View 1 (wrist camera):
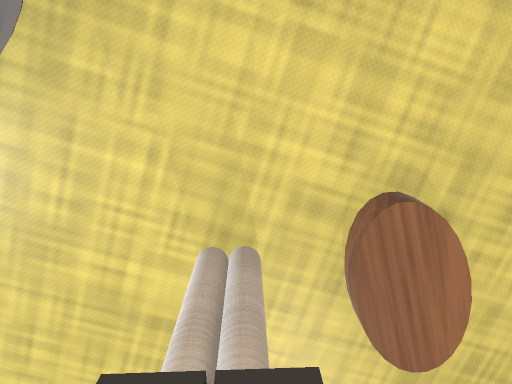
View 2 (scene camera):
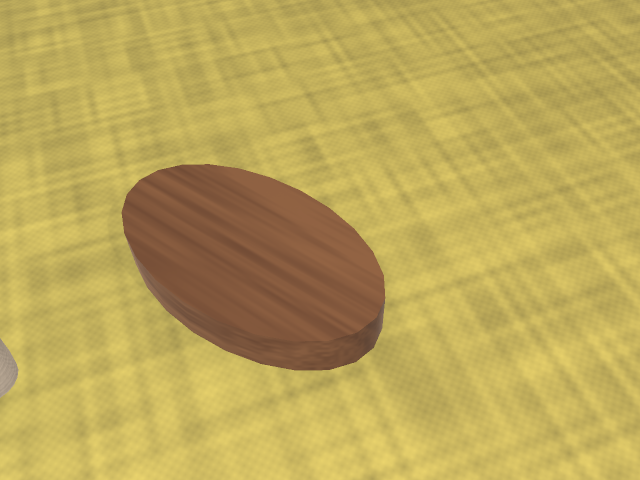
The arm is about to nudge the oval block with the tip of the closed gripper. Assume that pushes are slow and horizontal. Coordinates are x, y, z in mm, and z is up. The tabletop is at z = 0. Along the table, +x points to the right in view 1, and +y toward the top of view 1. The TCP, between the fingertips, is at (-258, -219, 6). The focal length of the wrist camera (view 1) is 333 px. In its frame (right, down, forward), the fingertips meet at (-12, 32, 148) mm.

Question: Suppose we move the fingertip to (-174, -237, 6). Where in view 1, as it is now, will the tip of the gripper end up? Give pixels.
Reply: (410, 298)

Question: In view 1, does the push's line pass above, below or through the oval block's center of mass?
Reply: Below it

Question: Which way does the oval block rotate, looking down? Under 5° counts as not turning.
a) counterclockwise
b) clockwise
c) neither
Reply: a
